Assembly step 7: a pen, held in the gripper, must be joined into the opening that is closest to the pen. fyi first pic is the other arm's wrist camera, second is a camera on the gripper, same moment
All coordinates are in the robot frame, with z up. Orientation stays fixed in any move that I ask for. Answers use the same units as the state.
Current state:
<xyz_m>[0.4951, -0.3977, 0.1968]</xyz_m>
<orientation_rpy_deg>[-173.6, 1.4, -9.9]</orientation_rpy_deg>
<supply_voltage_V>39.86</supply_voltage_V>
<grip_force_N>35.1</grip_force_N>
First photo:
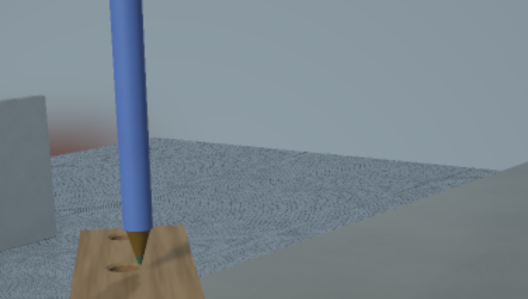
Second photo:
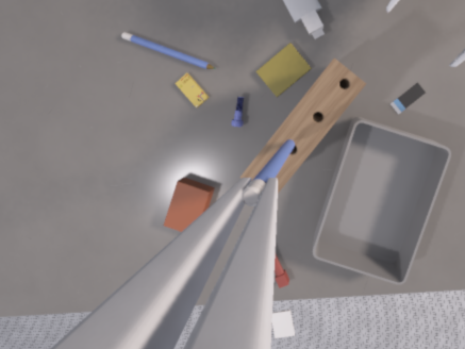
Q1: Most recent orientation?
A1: [-173.6, 1.4, -9.9]
